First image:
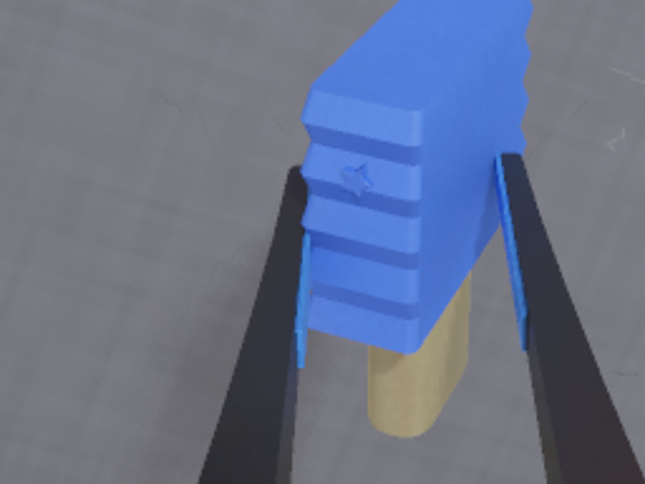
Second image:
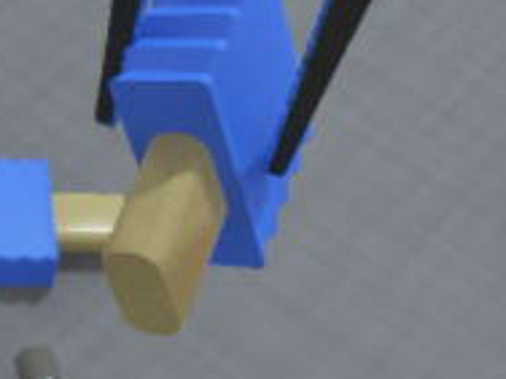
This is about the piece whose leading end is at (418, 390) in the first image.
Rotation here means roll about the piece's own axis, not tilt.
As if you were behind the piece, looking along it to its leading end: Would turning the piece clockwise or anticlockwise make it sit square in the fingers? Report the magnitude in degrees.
anticlockwise, 24.9°
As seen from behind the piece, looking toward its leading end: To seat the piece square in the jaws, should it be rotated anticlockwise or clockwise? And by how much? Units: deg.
anticlockwise, 24.9°
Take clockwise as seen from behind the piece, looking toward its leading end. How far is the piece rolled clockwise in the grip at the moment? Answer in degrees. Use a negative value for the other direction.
24.9
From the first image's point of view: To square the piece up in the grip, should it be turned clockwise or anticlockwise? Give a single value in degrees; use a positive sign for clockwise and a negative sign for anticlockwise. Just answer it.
-24.9
